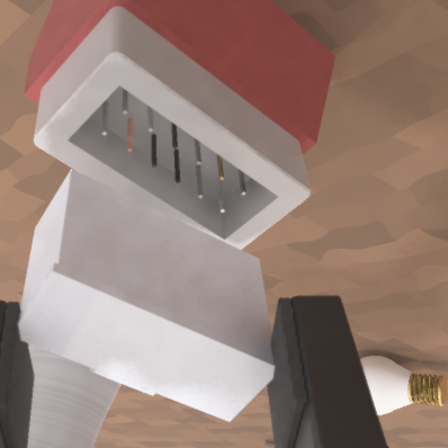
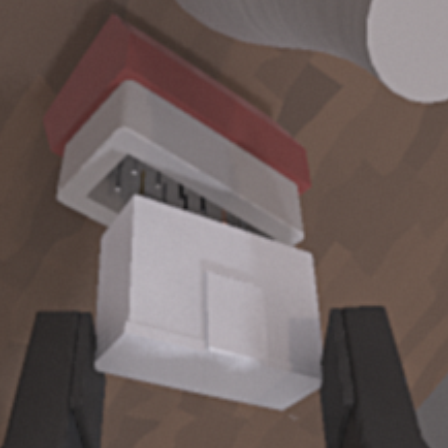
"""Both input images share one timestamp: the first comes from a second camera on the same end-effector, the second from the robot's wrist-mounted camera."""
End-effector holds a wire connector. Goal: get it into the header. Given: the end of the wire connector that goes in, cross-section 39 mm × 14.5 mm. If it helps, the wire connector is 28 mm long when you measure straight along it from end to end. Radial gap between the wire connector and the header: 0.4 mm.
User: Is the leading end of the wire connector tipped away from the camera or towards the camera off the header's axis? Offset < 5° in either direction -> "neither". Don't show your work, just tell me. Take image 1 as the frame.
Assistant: away

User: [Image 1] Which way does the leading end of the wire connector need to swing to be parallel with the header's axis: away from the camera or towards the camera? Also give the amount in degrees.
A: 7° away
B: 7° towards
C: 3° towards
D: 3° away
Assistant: B
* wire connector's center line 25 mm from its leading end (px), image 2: [212, 360]
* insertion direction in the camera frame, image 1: [-0.01, -0.72, 0.69]
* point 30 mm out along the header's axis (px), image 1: [182, 287]
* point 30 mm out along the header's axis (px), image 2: [181, 334]
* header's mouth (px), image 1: [176, 169]
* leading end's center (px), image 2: [209, 244]
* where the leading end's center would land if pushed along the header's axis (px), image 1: [148, 195]
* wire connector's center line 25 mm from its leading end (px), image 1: [148, 338]
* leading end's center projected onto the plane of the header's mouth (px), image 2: [208, 196]
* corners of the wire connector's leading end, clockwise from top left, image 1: [71, 167], [259, 257], [216, 307], [35, 226]

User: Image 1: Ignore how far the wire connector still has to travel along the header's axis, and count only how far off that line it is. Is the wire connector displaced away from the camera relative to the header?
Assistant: Yes

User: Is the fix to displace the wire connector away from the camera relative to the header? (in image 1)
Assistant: No
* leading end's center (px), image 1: [149, 242]
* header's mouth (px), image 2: [183, 218]

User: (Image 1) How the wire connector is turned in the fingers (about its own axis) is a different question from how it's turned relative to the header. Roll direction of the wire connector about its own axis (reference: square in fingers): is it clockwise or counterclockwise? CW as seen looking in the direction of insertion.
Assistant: clockwise

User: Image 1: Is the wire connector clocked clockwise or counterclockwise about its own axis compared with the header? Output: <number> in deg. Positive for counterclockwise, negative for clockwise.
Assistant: 10

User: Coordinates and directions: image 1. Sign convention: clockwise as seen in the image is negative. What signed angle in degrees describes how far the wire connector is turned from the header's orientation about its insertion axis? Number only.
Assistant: 10
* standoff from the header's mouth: 13.1 mm

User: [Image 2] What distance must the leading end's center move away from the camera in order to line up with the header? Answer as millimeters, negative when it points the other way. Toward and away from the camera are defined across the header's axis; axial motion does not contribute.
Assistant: 6.4

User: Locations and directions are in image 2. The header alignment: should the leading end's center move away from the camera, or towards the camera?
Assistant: away
